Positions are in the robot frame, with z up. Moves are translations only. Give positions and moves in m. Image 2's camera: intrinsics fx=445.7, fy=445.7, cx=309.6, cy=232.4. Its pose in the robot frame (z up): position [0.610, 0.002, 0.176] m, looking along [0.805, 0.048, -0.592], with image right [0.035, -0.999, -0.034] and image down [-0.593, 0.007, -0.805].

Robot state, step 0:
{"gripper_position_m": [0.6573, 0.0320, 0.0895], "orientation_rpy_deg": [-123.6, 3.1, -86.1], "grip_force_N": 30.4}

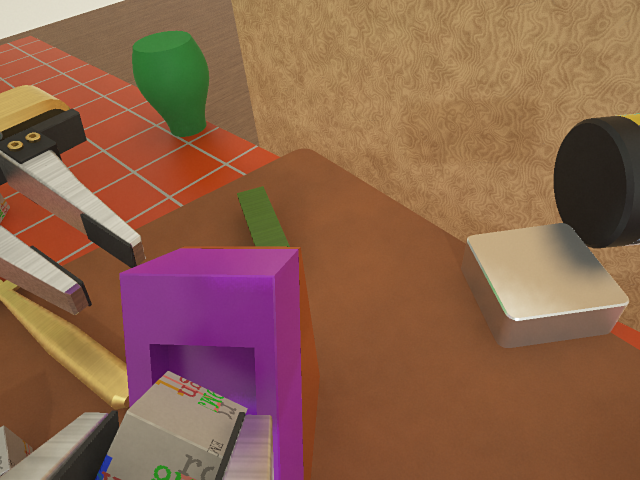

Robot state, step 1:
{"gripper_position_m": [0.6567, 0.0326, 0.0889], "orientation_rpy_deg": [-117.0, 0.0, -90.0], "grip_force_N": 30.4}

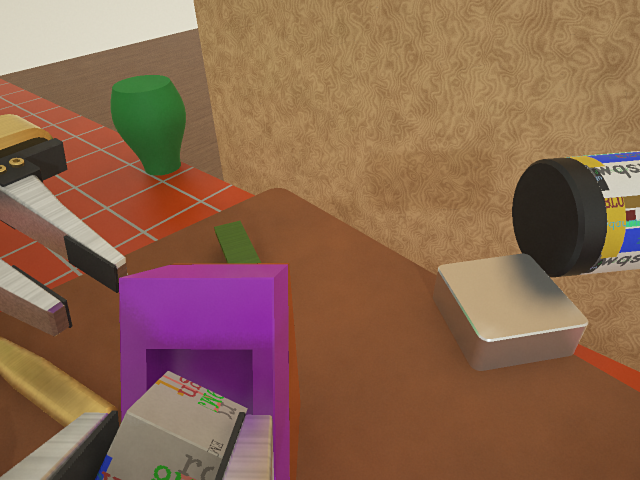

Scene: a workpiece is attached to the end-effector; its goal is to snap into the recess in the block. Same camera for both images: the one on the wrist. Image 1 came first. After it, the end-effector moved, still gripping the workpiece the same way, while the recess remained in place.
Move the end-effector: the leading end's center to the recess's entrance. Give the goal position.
[0.6672, 0.0341, 0.0823]

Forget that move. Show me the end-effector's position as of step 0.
[0.6573, 0.0320, 0.0895]
